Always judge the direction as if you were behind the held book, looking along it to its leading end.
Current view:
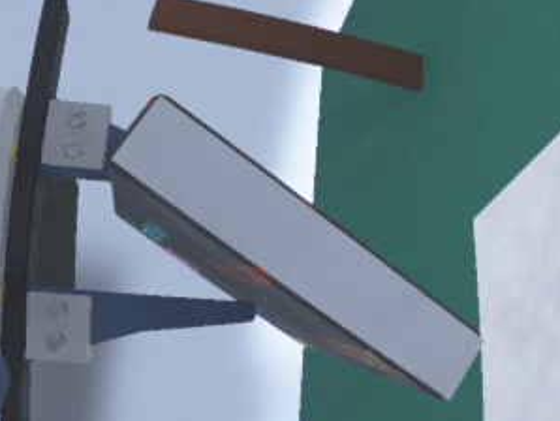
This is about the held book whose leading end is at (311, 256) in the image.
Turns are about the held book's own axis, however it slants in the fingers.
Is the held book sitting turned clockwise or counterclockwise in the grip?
Counterclockwise
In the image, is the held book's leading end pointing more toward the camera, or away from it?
Toward
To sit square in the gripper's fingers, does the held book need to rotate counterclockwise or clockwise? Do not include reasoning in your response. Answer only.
Clockwise
